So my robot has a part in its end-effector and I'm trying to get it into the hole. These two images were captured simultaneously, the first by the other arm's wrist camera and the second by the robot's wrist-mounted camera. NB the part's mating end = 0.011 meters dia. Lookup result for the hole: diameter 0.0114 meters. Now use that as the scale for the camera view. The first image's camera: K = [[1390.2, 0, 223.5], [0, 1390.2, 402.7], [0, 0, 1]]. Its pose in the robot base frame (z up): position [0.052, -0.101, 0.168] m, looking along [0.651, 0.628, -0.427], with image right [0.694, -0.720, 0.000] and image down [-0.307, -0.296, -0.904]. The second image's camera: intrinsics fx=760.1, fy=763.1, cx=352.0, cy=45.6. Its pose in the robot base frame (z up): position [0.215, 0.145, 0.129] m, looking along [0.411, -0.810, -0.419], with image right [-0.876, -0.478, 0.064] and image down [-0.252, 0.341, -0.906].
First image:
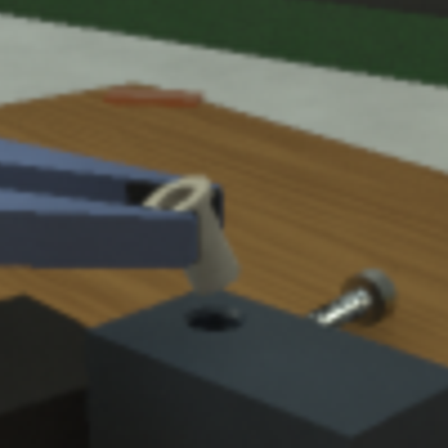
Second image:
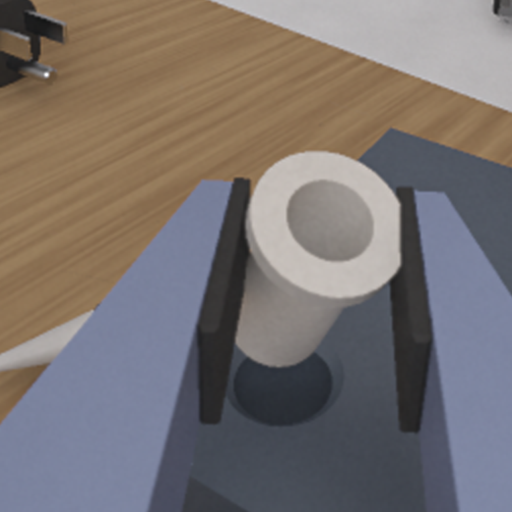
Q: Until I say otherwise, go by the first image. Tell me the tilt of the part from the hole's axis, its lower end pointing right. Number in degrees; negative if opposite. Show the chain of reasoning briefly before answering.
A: Lower end at [216, 278]
20 mm back along its center line: [177, 199]
If it were straight, that would be at [216, 186]
The difference has a component of 38.8 px left
At about 4.91 px/mm, that's 38.8 / 4.91 = 7.9 mm
Its upper end leans asin(7.9 / 20) = 23° that way, so its lower end points right
Final answer: 23

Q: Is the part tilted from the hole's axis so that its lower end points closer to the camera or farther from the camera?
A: Farther

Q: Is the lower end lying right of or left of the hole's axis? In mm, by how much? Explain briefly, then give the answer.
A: Lower end at [216, 278], hole at [215, 318]
Gap along the axis ≈ 8.6 mm
Pushed straight in, it lands at [216, 317]
Its miss has a component of 1.4 px right
Scale that way ≈ 4.7 px/mm
Offset = 1.4 / 4.7 = 0.3 mm
Final answer: Right, 0.3 mm

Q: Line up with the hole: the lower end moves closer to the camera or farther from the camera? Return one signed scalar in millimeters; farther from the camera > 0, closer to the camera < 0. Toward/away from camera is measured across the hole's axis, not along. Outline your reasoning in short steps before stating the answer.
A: The first image: lower end at [216, 278], hole at [215, 318]
The second image: lower end at [276, 315], hole at [283, 373]
Let g be the gap along the axis, d the offset away from the first image's camera, and s the offset to the right in the first image
s ≈ 0.3 mm
In the first image it looks 8.4 mm out along the axis: 0.93 g + 0.37 d = 8.4
In the second image it looks -1.0 mm across the axis (right is positive): -0.98 d - 0.22 s = -1.0
Solving: g = 8.7 mm, d = 1.0 mm
Final answer: -1.0
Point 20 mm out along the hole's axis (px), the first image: [214, 228]
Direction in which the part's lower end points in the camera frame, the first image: [0.39, 0.76, 0.52]
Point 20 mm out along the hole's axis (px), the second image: [288, 233]
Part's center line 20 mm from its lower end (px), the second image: [328, 223]
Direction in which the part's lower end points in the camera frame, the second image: [-0.31, 0.66, 0.68]
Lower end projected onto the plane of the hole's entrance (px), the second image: [275, 373]

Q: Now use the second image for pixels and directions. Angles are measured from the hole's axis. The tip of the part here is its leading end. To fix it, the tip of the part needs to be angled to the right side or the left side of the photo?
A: It needs to be angled to the right side.

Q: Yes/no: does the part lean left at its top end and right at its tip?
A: no
